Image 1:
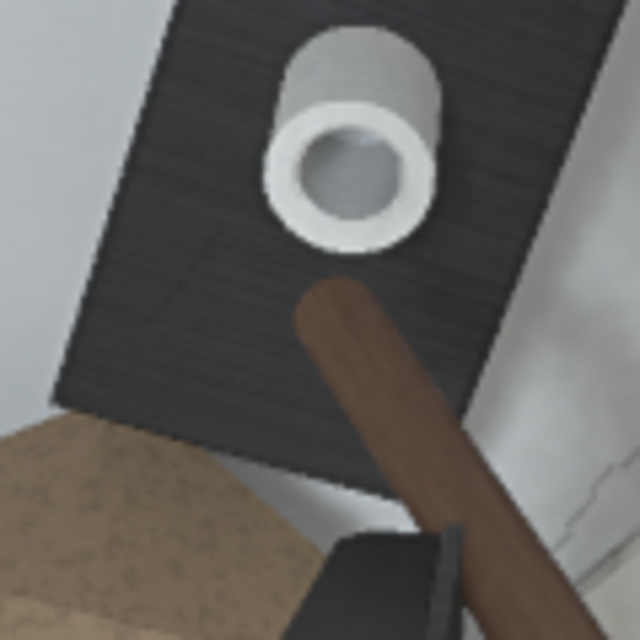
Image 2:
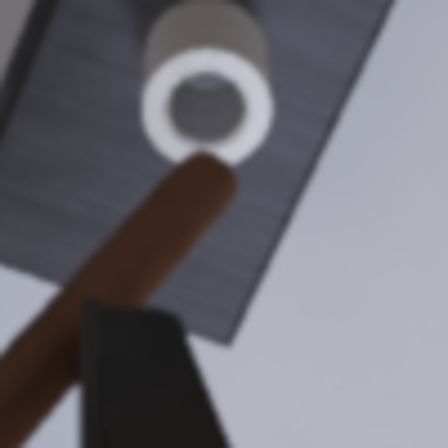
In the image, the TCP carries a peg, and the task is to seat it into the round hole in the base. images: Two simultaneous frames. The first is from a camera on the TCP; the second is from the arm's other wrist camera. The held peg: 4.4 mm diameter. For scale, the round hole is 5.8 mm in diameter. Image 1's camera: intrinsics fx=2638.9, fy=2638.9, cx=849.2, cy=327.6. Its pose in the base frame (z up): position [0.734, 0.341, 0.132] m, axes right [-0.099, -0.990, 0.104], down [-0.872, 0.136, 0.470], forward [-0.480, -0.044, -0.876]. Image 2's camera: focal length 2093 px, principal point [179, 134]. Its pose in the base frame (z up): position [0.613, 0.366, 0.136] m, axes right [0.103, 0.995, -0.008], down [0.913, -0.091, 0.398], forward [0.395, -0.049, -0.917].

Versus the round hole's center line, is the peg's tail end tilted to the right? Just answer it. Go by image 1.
yes
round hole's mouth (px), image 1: [349, 177]
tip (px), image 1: [335, 315]
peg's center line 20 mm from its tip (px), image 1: [459, 504]
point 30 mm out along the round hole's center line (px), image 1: [309, 447]
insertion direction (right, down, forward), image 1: [-0.10, -0.47, 0.88]
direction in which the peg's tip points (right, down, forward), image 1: [-0.44, -0.44, 0.78]
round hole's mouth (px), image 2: [206, 109]
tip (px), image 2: [206, 181]
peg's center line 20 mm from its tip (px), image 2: [91, 309]
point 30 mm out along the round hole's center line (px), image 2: [208, 301]
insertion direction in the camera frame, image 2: [0.01, -0.40, 0.92]
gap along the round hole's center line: 14.8 mm
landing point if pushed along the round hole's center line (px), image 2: [205, 96]
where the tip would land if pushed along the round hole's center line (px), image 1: [353, 194]
